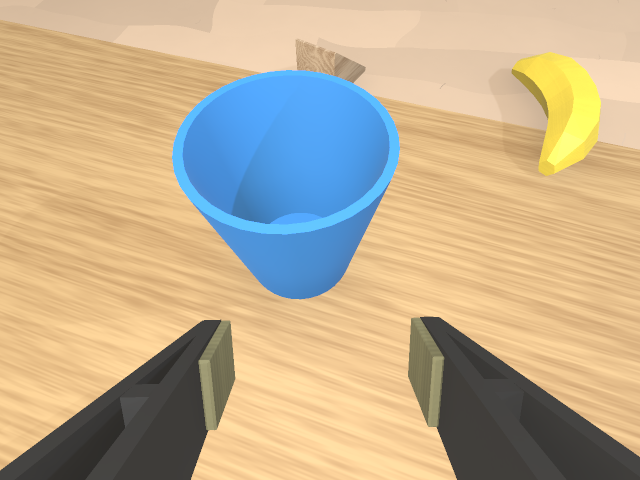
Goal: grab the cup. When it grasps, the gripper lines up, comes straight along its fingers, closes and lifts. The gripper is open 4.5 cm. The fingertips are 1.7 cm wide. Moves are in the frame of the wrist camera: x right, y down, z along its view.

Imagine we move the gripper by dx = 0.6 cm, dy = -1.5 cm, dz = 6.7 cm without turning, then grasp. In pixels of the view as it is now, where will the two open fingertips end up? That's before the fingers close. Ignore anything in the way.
(283, 270) and (383, 268)

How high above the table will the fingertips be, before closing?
3.0 cm

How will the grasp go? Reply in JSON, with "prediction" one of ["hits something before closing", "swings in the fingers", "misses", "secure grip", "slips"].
{"prediction": "hits something before closing"}

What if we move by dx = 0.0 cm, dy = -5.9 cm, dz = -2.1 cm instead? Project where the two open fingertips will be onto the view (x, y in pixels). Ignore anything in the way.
(206, 82) and (436, 79)

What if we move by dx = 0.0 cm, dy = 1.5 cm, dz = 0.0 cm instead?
(233, 407) and (409, 405)
